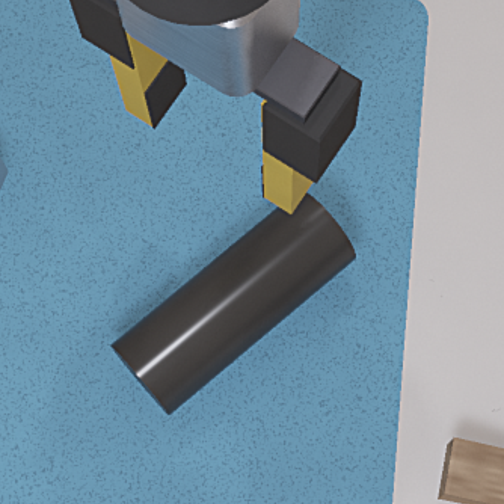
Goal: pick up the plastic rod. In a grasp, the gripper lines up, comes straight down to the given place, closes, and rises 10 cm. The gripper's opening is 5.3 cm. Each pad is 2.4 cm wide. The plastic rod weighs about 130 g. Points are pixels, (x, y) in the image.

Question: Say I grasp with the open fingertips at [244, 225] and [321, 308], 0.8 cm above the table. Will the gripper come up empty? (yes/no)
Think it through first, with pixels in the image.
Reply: Way in: clear.
The fingers overlap it by 3.3 cm from their tips.
Width at the pads: 4.0 cm
Once gripped, the pads press on it head-on.
Weight: about 130 g
Center of mass: [234, 301], 3.0 cm horizontally from the middle of where it's gripped
The pads can hold that.
Answer: no
